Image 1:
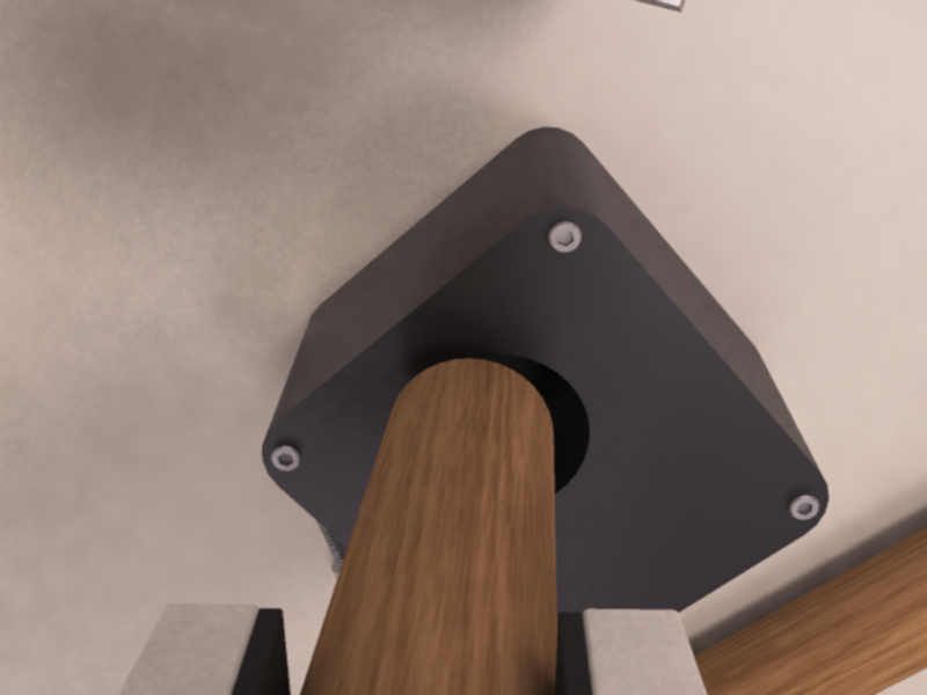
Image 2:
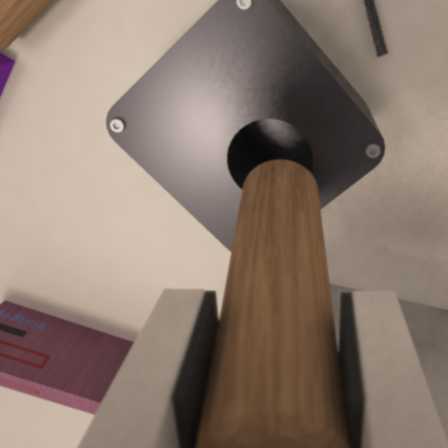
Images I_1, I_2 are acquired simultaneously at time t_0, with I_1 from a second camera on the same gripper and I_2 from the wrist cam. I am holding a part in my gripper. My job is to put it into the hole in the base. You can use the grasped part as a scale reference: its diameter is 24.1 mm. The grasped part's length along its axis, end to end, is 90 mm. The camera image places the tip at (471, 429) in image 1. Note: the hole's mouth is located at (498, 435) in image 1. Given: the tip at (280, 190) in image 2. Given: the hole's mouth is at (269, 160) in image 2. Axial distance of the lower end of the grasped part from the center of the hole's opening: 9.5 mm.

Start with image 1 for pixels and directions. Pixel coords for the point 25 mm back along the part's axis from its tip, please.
(458, 515)
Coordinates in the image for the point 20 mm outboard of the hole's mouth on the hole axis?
(498, 508)
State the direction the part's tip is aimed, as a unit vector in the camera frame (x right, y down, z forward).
[0.08, -0.36, 0.93]
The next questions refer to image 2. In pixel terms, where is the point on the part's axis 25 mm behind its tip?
(279, 234)
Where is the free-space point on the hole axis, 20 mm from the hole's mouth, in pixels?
(264, 184)
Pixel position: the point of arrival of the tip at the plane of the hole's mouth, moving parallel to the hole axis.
(282, 179)
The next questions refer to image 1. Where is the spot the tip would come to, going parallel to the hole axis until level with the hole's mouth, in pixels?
(472, 397)
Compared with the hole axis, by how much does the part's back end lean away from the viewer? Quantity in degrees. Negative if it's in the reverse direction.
-5
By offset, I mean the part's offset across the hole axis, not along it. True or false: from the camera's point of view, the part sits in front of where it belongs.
True
